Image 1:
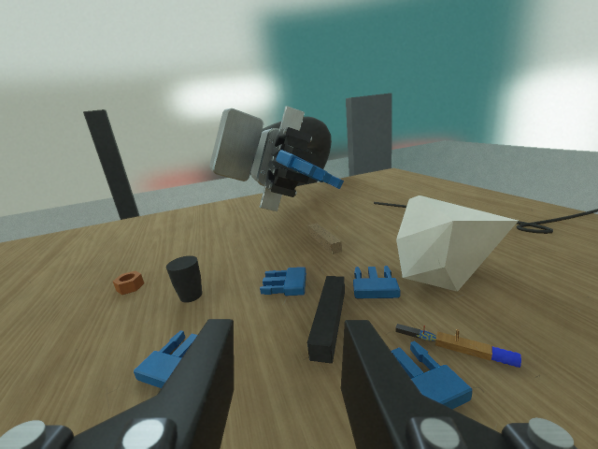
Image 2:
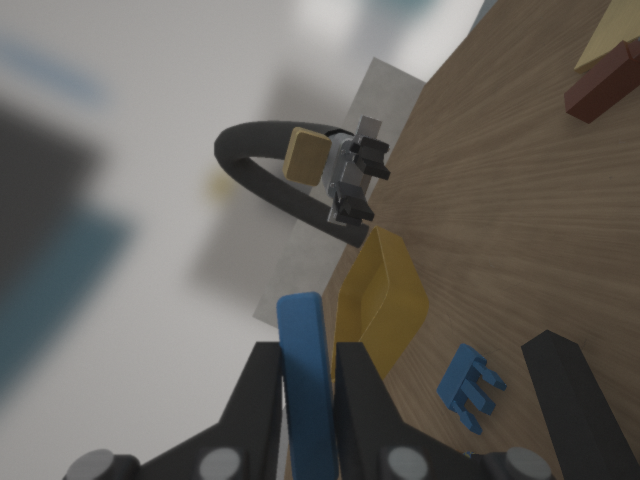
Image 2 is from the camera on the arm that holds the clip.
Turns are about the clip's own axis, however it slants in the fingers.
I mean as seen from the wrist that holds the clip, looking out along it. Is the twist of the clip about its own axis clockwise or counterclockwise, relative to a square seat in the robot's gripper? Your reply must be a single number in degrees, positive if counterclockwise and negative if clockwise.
7
